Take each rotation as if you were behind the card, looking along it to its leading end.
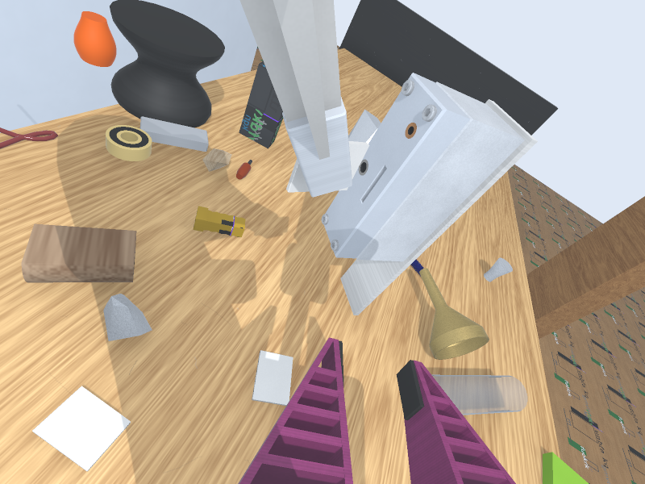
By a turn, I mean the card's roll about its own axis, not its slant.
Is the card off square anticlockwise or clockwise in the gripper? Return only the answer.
Anticlockwise
